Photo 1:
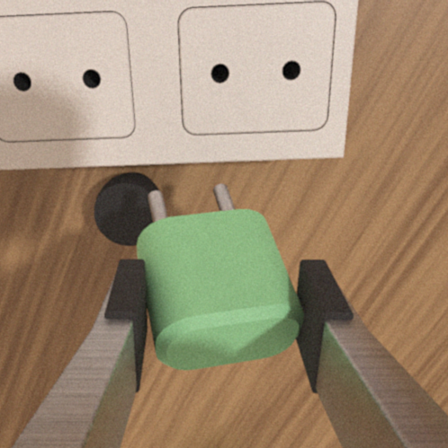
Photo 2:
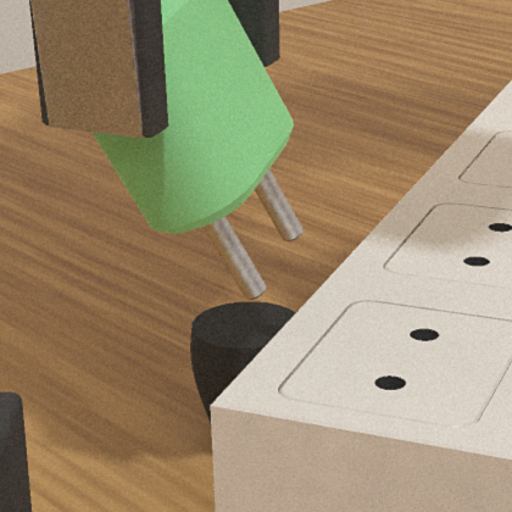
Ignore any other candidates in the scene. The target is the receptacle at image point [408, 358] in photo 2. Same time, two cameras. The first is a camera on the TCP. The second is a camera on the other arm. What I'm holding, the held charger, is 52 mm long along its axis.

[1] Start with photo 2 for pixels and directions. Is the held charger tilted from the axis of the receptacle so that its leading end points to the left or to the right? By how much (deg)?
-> 27° right
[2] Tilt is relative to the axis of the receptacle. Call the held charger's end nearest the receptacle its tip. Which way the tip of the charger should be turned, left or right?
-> It should be turned to the left.
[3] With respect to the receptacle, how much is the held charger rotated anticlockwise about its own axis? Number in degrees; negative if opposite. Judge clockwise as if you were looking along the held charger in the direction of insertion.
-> -2
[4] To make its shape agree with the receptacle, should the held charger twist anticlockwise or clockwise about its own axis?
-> Anticlockwise
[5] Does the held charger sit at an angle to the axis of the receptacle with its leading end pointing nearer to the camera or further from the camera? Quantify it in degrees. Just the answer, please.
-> 3° further
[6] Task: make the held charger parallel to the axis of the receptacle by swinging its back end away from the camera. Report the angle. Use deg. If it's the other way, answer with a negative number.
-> 3
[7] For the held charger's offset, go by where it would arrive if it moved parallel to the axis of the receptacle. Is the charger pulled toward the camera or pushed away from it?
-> pushed
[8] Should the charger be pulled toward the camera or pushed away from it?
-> pulled
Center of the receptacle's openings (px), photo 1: (255, 72)
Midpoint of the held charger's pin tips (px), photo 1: (187, 191)
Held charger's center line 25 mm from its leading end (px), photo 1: (206, 256)
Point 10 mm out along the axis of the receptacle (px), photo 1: (259, 76)
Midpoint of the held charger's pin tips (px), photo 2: (276, 264)
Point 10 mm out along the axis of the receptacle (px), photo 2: (409, 302)
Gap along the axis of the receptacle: 5 mm
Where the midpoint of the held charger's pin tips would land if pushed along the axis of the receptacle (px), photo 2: (276, 288)
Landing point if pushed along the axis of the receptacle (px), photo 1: (188, 186)
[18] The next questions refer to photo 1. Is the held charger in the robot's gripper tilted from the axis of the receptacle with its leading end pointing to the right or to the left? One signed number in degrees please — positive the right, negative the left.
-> -12
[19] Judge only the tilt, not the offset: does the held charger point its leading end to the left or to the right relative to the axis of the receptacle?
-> Left
